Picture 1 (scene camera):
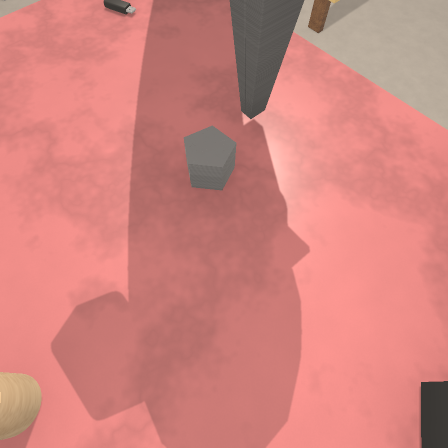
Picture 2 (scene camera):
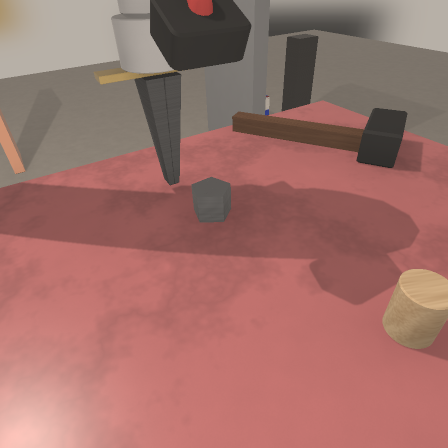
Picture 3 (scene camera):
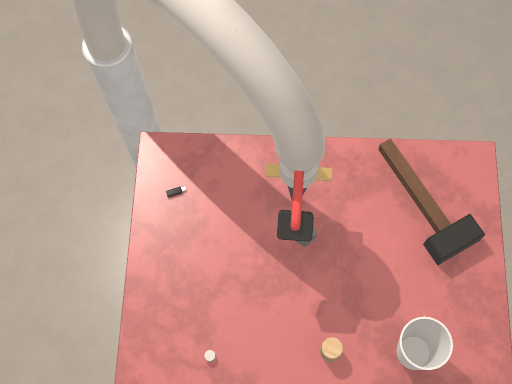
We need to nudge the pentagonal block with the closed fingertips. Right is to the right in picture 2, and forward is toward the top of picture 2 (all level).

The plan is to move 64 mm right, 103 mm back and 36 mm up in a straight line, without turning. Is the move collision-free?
No.
